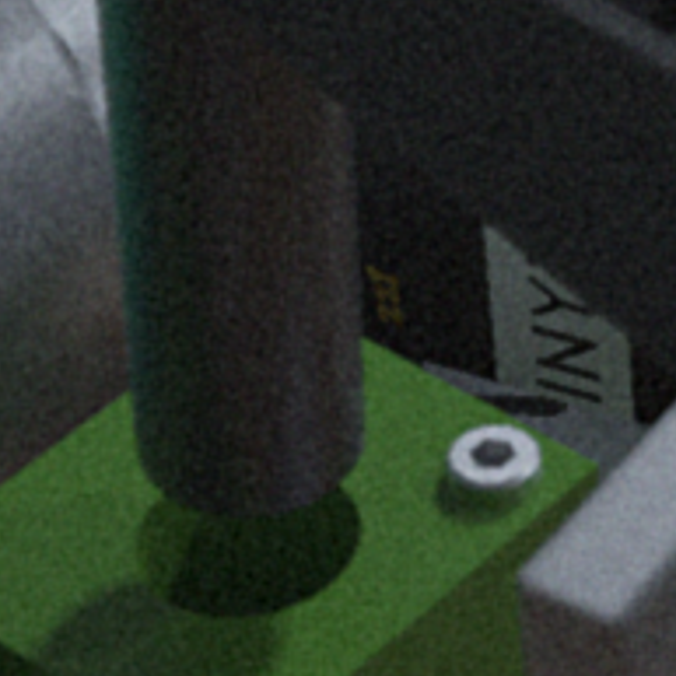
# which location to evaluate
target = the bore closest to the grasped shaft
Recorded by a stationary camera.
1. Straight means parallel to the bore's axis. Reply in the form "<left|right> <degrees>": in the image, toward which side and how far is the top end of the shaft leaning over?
right 3
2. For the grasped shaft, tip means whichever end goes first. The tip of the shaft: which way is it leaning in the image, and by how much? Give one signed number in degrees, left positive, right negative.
3°
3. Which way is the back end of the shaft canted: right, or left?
It's canted right.
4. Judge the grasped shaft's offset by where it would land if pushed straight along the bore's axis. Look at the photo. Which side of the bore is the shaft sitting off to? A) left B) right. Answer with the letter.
B
